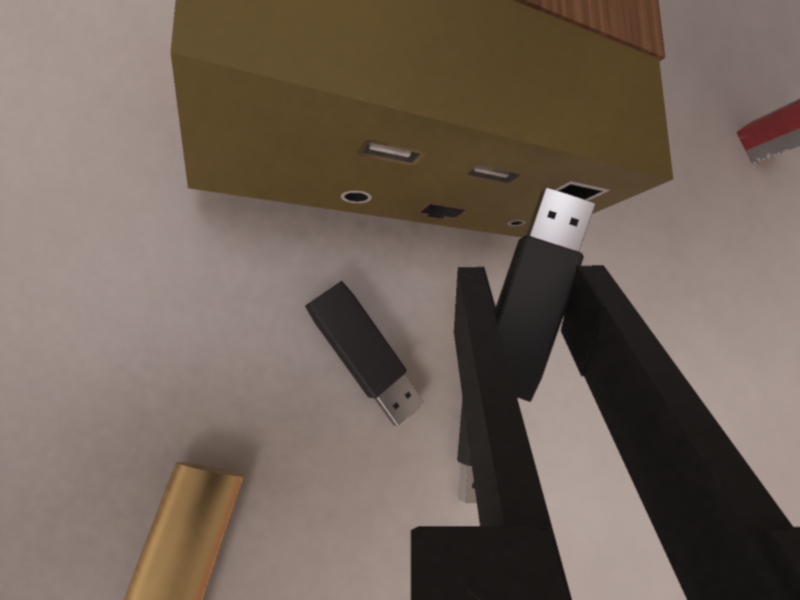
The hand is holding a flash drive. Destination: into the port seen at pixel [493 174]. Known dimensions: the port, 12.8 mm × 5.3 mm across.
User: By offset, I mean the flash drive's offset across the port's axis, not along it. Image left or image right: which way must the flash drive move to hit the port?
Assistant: Image left
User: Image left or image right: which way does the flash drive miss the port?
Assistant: Image right
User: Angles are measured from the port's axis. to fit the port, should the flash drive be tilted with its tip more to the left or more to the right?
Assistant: left
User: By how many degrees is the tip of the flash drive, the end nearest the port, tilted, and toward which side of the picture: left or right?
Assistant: 21.2° to the right
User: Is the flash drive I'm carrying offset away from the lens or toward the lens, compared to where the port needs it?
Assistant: It's offset toward the lens.
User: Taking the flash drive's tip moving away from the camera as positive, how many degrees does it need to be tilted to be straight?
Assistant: 4.9°
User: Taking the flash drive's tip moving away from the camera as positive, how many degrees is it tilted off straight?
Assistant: -4.9°
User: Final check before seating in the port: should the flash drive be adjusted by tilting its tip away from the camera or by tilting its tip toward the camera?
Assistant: It should be adjusted by tilting its tip 4.9° away from the camera.
